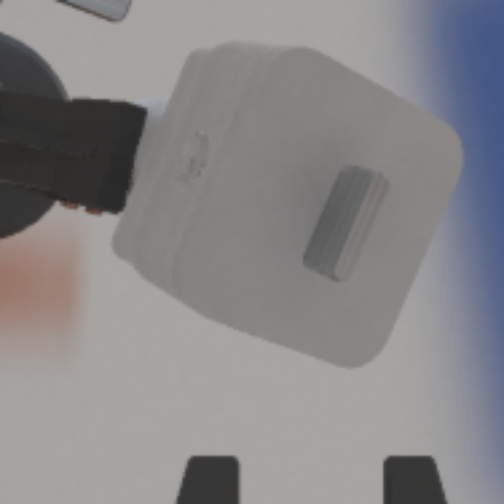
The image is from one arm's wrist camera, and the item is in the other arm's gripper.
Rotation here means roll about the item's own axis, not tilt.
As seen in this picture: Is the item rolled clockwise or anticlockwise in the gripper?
Clockwise
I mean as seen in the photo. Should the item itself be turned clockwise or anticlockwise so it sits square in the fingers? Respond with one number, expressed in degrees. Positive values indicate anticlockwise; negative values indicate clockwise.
6.7
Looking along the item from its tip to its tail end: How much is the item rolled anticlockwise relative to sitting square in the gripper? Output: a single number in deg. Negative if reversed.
-6.7
